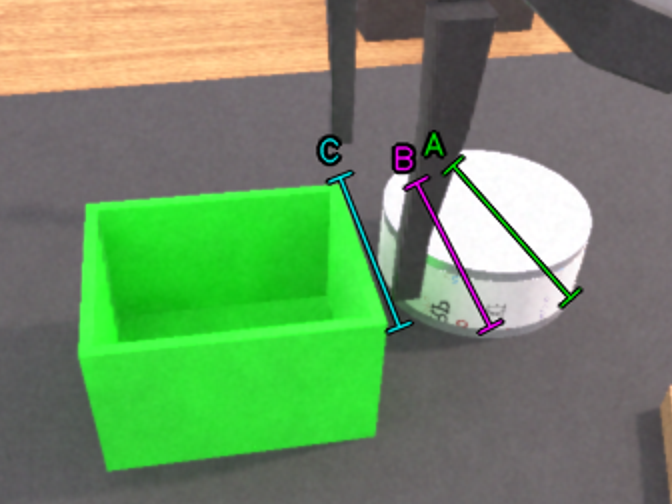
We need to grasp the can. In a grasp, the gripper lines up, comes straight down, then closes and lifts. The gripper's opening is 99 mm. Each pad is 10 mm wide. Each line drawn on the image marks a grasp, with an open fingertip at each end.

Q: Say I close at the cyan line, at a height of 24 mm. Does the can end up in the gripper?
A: No.
